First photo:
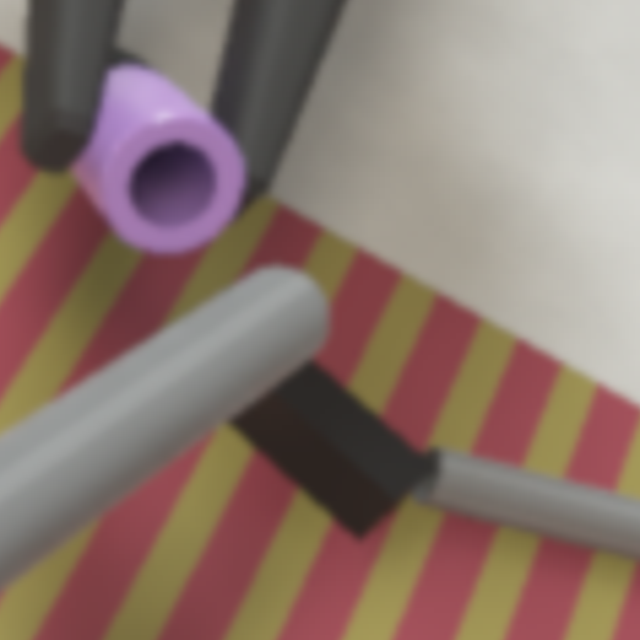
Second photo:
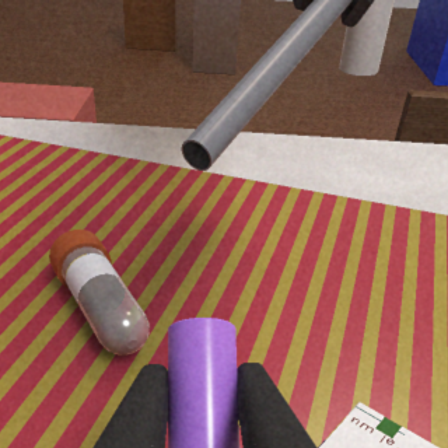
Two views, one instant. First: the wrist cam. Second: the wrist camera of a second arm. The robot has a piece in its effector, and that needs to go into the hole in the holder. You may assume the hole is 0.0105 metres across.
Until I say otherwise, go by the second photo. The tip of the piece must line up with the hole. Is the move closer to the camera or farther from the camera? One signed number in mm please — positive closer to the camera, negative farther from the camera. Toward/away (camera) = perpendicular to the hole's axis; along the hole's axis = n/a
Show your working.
The second photo: leading end at [196, 155], hole at [201, 328]
The first photo: leading end at [279, 316], hole at [172, 184]
Let g be the gap along the axis, d the offset away from the second photo's camera, and s the offset to the right in the second photo
s ≈ -0.6 mm
In the second photo it looks 47.1 mm out along the axis: 0.95 g - 0.31 d = 47.1
In the first photo it looks -0.9 mm across the axis (right is positive): -0.89 d - 0.45 s = -0.9
Solving: g = 50.0 mm, d = 1.3 mm
So: 1.3
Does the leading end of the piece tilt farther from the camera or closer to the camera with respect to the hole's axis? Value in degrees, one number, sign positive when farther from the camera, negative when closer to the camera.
-14
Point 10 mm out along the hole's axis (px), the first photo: [190, 204]
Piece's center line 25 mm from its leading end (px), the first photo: [173, 390]
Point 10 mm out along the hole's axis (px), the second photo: [200, 290]
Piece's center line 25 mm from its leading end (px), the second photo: [240, 105]
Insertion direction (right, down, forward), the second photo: [0.02, 0.96, -0.27]
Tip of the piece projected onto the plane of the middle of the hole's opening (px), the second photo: [199, 330]
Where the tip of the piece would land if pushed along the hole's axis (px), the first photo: [172, 196]
